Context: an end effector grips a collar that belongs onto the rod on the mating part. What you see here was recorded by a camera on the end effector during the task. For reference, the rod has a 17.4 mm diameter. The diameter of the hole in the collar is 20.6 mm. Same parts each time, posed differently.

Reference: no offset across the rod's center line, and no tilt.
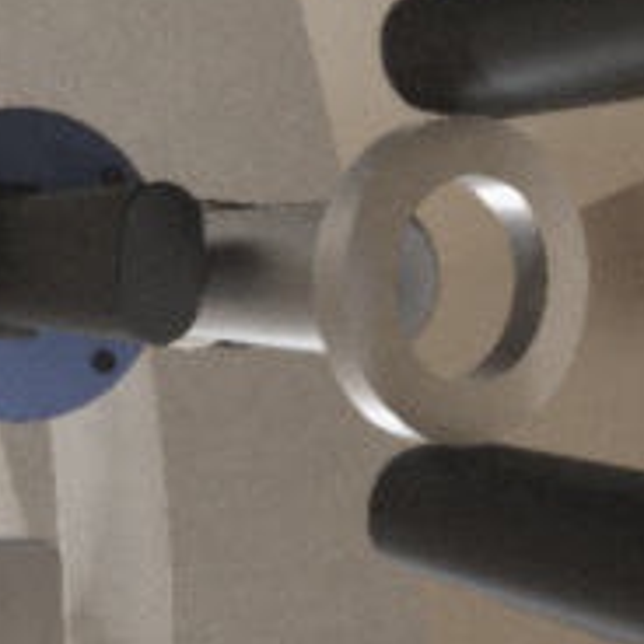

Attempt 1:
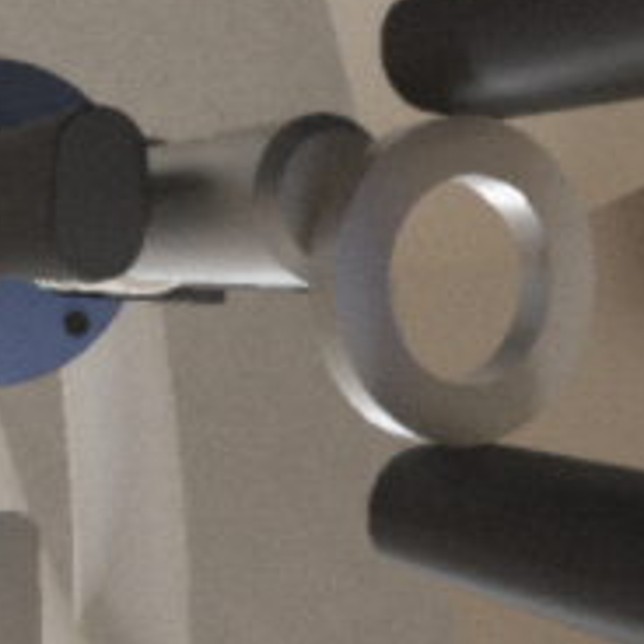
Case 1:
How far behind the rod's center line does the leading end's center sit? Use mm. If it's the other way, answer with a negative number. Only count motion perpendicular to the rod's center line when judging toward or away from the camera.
+12

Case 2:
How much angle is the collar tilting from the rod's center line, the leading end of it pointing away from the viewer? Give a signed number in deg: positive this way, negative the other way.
+3

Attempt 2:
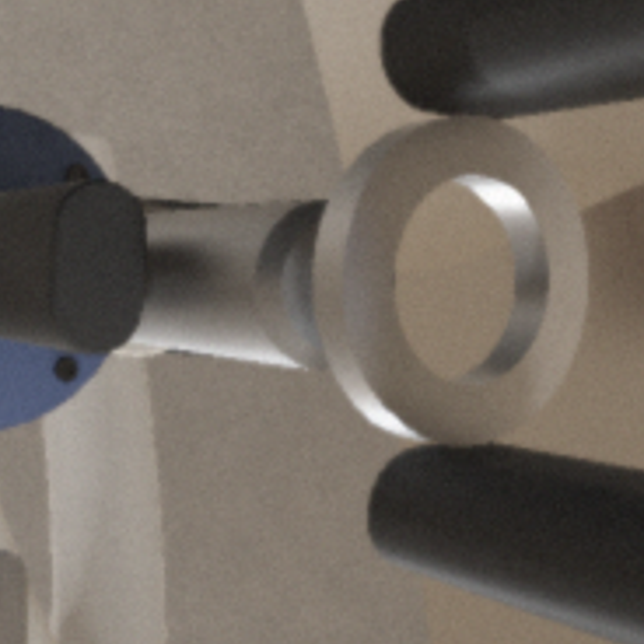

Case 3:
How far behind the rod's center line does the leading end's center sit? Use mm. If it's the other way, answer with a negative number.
+11

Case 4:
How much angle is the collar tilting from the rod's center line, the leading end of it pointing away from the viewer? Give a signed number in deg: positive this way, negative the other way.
0
